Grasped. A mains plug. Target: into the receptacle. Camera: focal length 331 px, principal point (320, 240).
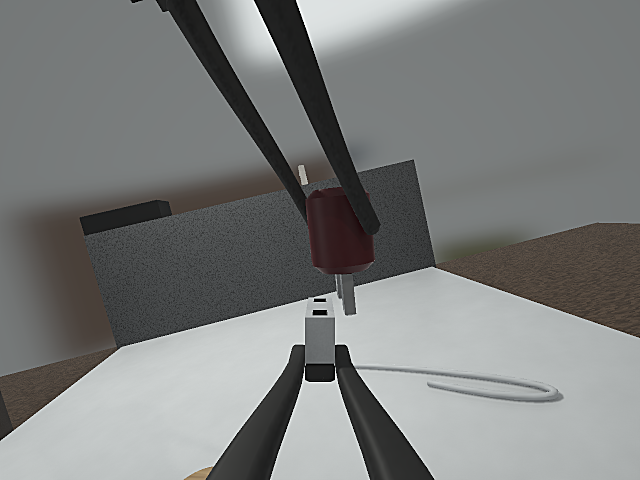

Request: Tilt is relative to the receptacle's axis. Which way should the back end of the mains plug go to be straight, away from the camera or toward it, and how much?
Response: Away from the camera, 4 degrees.

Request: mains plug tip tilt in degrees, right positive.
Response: 6

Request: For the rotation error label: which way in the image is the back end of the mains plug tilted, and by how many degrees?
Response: Left, 6°

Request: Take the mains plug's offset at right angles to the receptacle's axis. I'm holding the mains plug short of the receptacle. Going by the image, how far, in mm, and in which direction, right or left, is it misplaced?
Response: 10.5 mm, right

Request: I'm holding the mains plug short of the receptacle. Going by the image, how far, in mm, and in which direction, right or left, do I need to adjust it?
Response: 10.5 mm, left

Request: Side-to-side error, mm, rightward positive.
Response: 10.5 mm
